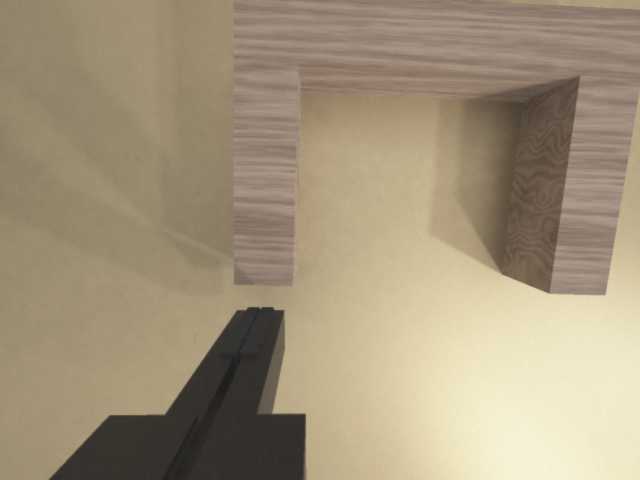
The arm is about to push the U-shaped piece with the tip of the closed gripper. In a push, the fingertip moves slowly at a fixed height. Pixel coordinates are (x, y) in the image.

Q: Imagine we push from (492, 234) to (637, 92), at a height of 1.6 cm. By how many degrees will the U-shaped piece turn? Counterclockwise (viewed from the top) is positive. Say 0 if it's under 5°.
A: 33
